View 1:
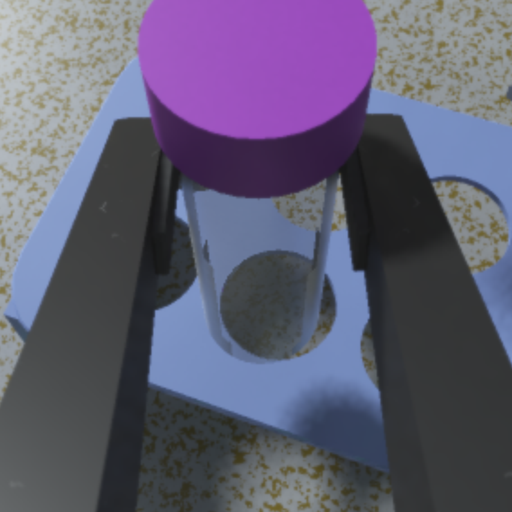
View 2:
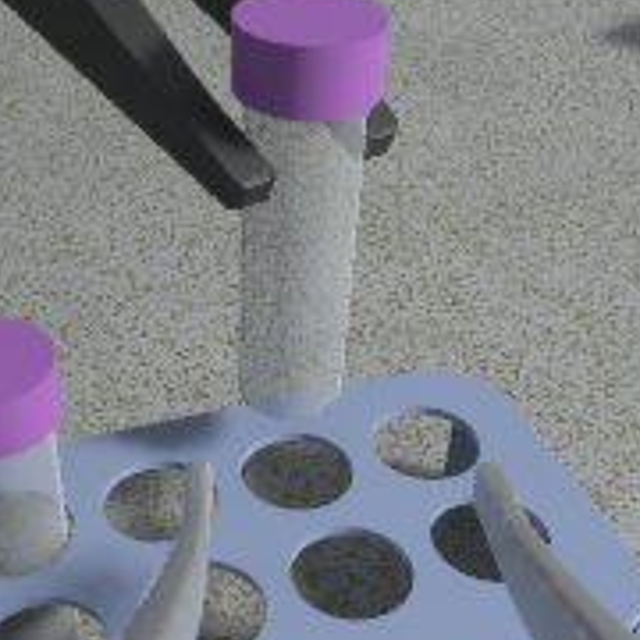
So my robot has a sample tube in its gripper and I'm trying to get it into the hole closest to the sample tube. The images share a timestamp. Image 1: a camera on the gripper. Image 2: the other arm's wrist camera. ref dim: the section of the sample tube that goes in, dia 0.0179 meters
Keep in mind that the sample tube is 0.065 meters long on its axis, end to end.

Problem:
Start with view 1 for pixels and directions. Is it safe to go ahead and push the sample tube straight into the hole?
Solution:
Not yet. Shift the sample tube 3 mm to the right and 6 mm away from the viewer. Then push it straight in.
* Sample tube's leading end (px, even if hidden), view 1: (261, 310)
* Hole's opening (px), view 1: (278, 303)
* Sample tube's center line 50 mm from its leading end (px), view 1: (259, 134)
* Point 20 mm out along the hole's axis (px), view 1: (279, 253)
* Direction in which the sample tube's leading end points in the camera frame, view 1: [0.00, 0.51, 0.86]
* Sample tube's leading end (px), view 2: (289, 390)
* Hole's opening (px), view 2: (296, 470)
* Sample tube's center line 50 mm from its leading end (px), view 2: (304, 123)
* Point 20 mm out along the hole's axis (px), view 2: (302, 383)
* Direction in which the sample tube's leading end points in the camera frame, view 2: [-0.02, 0.74, 0.68]
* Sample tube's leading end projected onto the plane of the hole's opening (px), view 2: (286, 444)
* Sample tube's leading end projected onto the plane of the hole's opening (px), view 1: (262, 338)
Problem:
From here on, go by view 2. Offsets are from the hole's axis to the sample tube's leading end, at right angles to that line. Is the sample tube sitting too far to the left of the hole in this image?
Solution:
Yes
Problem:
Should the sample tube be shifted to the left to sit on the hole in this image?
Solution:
No
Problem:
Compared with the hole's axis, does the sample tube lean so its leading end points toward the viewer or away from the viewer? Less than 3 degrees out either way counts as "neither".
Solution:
neither
